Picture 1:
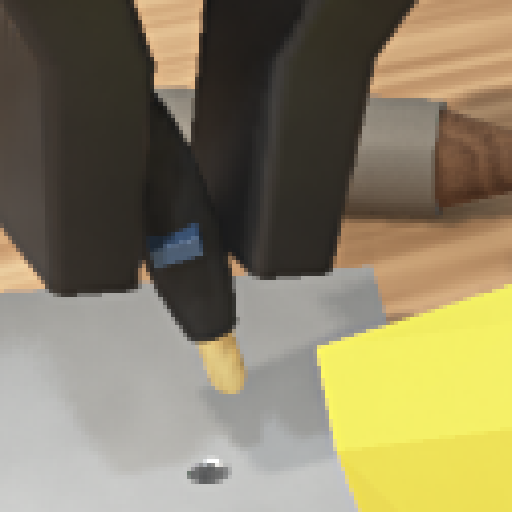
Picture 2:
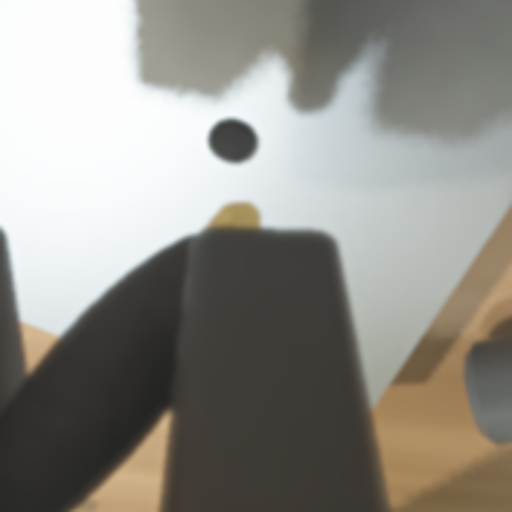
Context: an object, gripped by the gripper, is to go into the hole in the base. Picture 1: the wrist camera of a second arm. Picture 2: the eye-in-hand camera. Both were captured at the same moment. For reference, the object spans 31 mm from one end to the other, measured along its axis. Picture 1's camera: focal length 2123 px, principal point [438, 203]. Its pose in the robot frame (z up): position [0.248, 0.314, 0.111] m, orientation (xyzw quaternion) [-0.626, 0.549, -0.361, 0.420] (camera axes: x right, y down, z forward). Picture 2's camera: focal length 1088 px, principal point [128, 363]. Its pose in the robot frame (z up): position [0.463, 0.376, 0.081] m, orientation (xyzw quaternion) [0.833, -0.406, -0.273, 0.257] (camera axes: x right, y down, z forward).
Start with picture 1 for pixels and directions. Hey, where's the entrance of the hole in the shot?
[209, 472]

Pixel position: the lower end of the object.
[232, 387]

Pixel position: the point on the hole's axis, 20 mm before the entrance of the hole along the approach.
[198, 284]

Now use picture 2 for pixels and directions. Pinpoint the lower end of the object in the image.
[247, 213]

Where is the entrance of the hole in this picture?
[232, 141]

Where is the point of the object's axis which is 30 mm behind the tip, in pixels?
[12, 496]

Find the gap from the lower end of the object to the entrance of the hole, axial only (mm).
9 mm

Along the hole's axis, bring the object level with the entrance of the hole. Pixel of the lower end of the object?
[266, 150]

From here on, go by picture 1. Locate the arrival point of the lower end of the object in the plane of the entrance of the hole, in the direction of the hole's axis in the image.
[236, 468]

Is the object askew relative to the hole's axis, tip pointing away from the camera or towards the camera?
Away

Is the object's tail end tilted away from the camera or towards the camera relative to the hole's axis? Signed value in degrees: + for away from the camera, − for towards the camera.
-4

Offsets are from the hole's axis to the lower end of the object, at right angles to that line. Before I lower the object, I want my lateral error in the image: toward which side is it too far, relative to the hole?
The right.

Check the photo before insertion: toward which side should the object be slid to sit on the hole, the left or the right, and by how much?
The left, 3 mm

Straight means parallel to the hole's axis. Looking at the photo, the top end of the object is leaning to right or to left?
left

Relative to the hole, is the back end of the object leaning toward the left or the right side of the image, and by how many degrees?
Toward the left side, 14 degrees

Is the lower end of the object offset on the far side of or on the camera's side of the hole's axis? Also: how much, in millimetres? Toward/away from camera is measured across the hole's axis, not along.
0 mm
